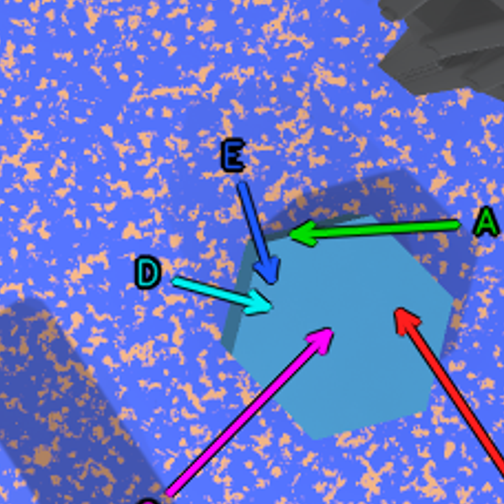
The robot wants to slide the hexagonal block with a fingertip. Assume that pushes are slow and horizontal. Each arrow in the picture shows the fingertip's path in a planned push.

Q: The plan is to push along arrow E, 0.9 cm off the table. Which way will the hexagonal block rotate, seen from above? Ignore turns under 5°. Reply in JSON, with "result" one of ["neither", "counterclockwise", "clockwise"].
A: {"result": "counterclockwise"}
